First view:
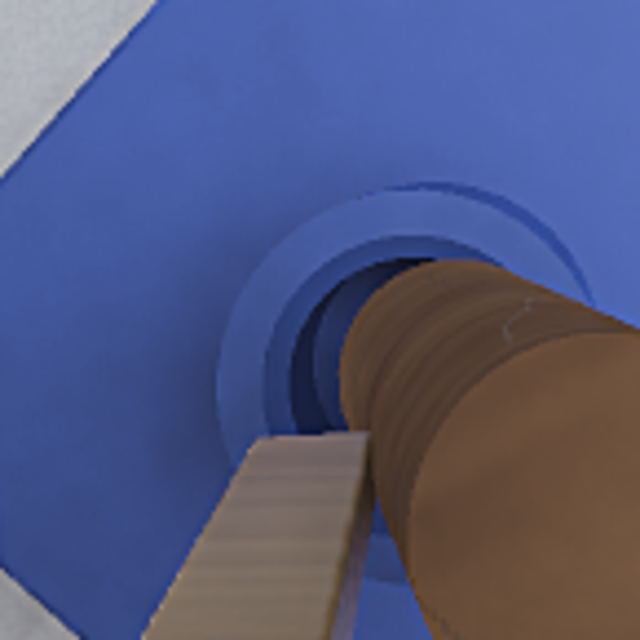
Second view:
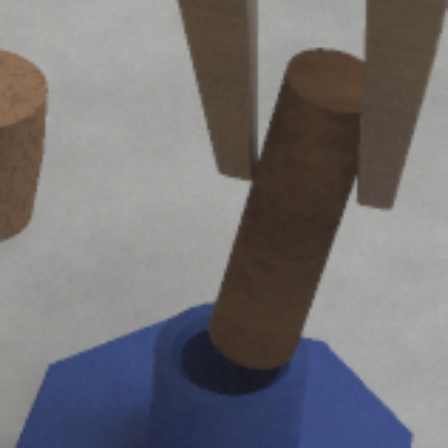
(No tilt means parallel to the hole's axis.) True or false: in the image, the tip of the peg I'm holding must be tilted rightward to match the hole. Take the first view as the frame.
True
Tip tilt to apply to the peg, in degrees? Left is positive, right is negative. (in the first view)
-9.1°
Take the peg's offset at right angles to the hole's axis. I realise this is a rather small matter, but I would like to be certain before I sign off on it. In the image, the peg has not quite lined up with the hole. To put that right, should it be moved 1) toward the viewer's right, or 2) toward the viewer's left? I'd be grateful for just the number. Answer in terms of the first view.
2
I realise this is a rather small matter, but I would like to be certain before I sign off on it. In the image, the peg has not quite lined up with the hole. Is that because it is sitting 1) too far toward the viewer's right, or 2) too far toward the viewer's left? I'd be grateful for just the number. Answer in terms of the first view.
1
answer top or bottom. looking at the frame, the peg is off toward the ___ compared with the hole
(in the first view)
top
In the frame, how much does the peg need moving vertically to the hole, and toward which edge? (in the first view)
1 mm, toward the bottom edge
